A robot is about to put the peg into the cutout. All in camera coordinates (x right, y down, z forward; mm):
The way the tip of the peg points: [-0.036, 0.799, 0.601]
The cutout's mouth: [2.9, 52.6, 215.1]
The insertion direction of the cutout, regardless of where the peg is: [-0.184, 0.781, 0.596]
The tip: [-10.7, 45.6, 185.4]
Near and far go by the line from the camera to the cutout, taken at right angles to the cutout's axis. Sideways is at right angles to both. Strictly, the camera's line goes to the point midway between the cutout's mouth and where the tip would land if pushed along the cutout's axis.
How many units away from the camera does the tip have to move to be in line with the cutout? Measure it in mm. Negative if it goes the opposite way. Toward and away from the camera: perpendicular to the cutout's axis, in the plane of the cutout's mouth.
22.5
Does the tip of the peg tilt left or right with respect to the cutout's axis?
right
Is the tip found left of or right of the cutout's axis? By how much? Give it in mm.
left, 13.6 mm
